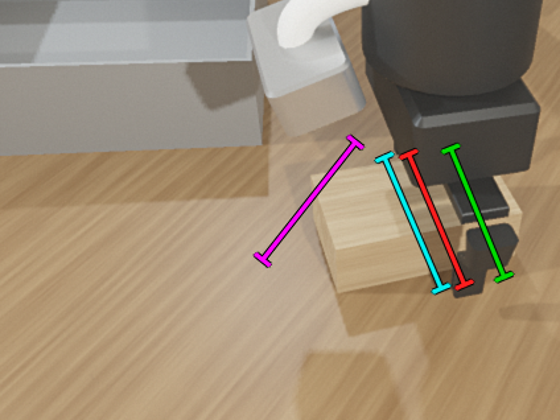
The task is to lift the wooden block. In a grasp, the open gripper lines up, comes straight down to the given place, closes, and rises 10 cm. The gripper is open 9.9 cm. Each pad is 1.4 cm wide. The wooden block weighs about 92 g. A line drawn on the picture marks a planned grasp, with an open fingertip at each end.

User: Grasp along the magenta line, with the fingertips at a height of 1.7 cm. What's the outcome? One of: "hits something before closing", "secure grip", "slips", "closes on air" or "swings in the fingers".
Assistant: slips
